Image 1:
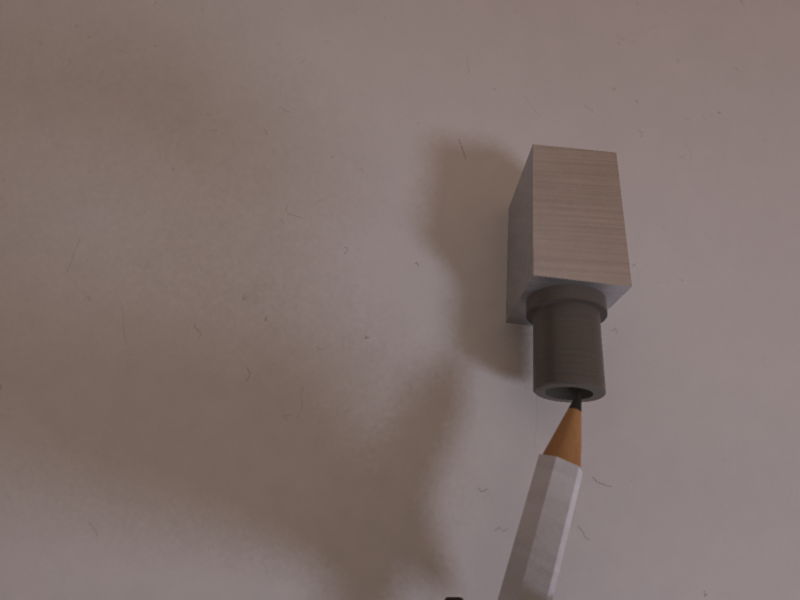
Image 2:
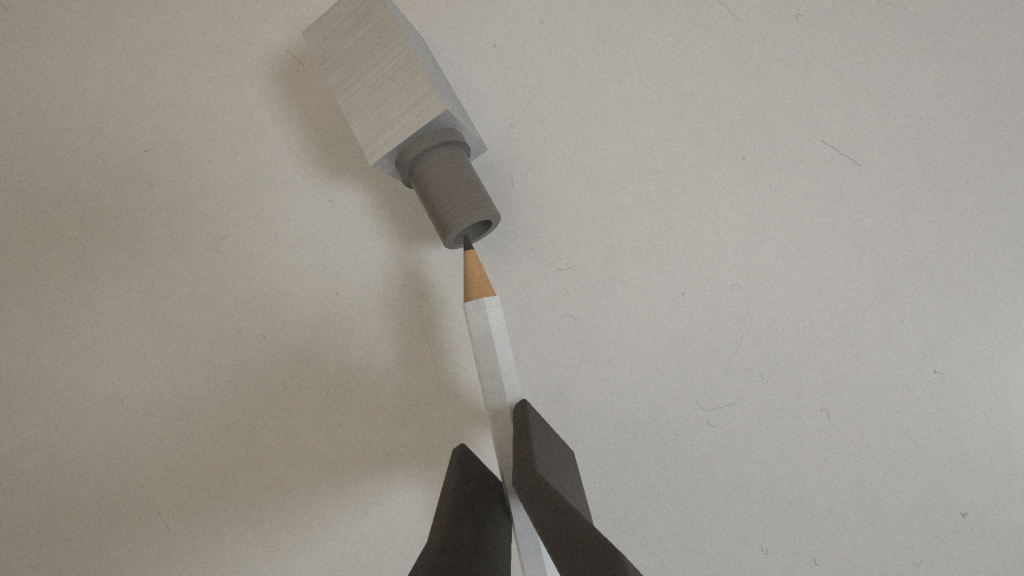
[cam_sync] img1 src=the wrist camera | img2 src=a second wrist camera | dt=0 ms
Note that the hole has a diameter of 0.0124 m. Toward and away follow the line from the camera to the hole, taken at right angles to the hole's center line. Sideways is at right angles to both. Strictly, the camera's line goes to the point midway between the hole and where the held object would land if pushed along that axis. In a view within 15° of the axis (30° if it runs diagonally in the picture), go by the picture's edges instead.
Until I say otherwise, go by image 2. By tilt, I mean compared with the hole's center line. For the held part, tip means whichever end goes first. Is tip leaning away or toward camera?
toward

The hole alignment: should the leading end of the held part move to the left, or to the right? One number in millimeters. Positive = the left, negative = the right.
-2.3

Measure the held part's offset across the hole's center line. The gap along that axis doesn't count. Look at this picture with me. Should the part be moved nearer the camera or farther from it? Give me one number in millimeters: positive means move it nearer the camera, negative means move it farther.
-7.6 mm

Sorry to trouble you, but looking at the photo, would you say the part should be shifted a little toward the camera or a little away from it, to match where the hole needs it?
away

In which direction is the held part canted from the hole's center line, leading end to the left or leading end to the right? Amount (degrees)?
15 degrees right
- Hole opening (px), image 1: [568, 393]
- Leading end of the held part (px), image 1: [579, 394]
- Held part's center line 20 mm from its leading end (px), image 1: [559, 470]
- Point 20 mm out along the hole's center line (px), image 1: [571, 470]
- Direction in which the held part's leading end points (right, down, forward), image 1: [0.41, -0.83, 0.39]
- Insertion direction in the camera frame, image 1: [0.14, -0.89, 0.43]
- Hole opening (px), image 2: [473, 232]
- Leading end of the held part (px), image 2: [465, 235]
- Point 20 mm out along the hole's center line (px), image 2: [506, 292]
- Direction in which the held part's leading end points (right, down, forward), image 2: [-0.23, -0.97, 0.13]
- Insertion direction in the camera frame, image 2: [-0.48, -0.86, 0.20]
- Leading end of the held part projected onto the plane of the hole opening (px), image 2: [461, 228]
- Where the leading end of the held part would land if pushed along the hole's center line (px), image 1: [578, 385]

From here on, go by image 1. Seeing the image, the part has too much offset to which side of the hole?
The right

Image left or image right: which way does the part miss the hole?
Image right
